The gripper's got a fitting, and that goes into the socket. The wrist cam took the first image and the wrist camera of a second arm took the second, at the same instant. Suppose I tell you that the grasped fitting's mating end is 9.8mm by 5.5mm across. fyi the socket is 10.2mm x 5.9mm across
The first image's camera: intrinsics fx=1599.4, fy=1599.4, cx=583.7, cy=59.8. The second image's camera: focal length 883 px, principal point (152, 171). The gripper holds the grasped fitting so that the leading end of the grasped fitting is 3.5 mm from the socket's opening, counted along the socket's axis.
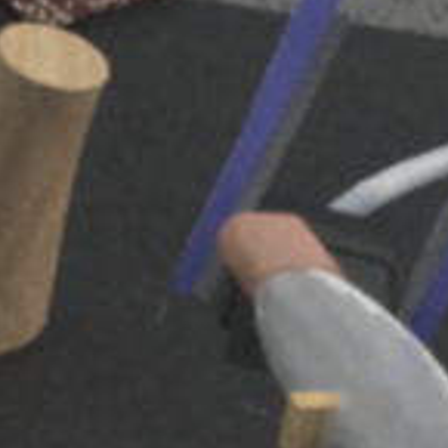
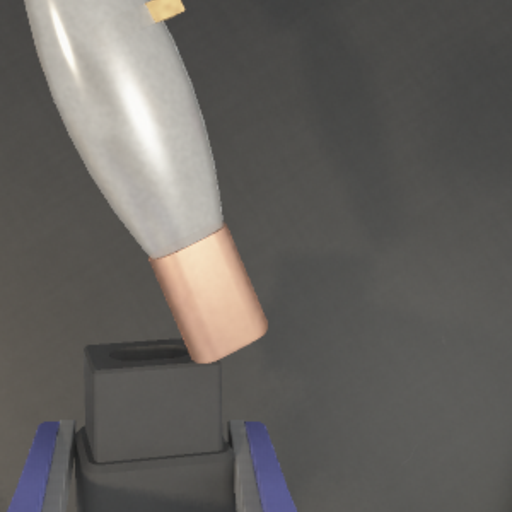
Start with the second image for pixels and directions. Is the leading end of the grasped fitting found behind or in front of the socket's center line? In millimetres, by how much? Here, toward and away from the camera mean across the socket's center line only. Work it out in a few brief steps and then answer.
The second image: tip at (231, 344), socket at (149, 352)
The first image: tip at (261, 236), socket at (306, 332)
Let g be the gap along the axis, d the offset away from the second image's camera, and s the offset to the right in the second image
s ≈ 9.8 mm
In the second image it looks 0.7 mm out along the axis: 0.96 g + 0.29 d - 0.01 s = 0.7
In the first image it looks -9.6 mm out along the axis: 0.38 g + 0.85 d - 0.36 s = -9.6
Solving: g = 3.5 mm, d = -8.7 mm
Final answer: 8.7 mm in front
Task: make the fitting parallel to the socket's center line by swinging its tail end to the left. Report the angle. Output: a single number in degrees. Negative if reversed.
-22
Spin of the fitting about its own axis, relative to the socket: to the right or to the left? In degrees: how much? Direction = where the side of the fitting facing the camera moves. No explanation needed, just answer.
6° right
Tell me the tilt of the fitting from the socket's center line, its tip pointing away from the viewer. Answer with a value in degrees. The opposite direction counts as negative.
3
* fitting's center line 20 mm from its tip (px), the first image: (323, 323)
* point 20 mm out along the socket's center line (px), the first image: (298, 409)
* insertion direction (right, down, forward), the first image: [-0.13, -0.22, 0.97]
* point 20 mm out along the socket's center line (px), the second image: (146, 194)
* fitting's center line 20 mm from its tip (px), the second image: (163, 186)
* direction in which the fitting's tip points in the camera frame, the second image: [0.39, 0.91, 0.12]
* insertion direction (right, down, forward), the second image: [0.02, 1.00, 0.09]
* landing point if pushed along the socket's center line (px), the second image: (231, 373)
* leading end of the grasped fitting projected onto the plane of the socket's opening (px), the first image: (263, 225)
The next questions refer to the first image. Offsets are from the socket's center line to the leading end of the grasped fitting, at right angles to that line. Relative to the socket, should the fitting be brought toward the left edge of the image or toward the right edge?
It should be brought toward the right edge.
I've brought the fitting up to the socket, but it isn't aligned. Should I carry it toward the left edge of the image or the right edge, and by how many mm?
The right edge, 6.2 mm
